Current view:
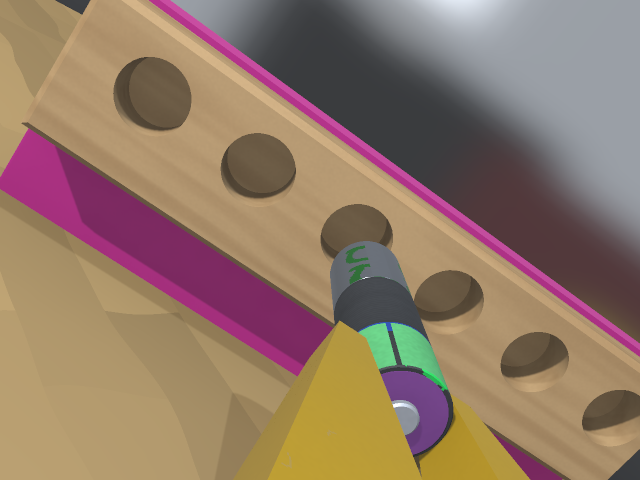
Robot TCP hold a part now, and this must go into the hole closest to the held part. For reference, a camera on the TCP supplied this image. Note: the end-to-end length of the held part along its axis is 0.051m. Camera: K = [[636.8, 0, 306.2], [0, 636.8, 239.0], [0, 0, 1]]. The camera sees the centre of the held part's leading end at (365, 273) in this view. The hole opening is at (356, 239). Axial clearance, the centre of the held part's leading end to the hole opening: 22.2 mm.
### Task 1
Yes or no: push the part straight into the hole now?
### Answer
Yes. It's lined up and straight, so guide it straight in.
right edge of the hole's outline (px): (392, 230)
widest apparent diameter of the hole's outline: 73 px
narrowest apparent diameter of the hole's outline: 68 px
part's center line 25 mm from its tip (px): (378, 328)
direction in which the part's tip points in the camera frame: [0.00, -0.32, 0.95]
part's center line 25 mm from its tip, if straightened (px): (378, 328)
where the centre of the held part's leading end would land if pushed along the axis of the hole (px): (356, 239)
